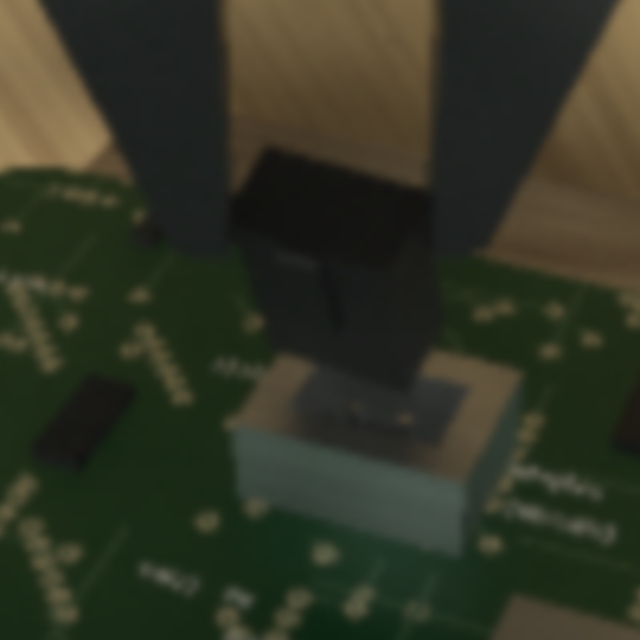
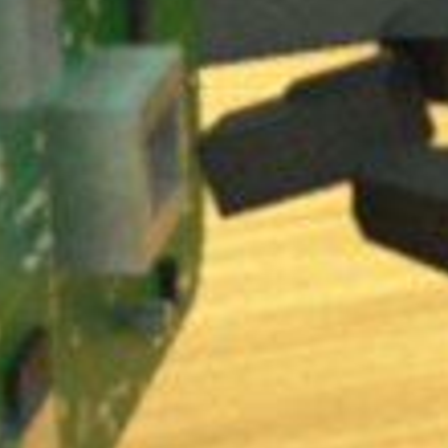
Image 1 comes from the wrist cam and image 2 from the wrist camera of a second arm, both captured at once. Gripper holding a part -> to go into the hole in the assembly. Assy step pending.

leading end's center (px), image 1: (358,338)
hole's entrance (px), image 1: (379,397)
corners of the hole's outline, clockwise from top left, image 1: (324,350), (472,386), (438,447), (286,408)
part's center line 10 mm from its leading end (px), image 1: (339,259)
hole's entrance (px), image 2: (164,157)
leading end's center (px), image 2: (219,166)
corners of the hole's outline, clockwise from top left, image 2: (176,92), (180,178), (151,225), (146,136)
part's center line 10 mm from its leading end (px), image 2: (337,130)
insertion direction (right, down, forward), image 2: [-0.93, -0.01, 0.37]
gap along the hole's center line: 4 mm
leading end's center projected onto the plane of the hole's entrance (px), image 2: (170,165)
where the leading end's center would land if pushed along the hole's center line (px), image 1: (359,379)
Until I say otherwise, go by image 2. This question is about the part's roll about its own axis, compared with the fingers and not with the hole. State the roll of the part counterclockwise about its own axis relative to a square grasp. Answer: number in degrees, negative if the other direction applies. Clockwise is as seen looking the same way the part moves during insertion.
-26
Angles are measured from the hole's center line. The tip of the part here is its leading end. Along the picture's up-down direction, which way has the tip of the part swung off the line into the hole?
Downward
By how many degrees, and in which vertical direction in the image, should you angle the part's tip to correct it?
18° up
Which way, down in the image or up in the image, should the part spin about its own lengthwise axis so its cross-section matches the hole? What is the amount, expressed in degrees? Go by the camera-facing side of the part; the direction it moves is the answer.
down, 5°
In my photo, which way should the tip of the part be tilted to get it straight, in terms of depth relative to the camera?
Toward the camera
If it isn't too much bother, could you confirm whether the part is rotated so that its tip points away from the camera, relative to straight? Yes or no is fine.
Yes
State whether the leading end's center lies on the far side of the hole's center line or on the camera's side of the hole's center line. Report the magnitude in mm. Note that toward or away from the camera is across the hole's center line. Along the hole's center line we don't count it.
far side, 2 mm
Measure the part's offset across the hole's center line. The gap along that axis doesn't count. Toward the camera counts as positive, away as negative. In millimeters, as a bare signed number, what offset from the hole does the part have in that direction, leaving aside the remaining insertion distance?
-2
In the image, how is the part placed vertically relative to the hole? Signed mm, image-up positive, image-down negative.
-1 mm
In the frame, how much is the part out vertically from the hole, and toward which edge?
1 mm, toward the bottom edge
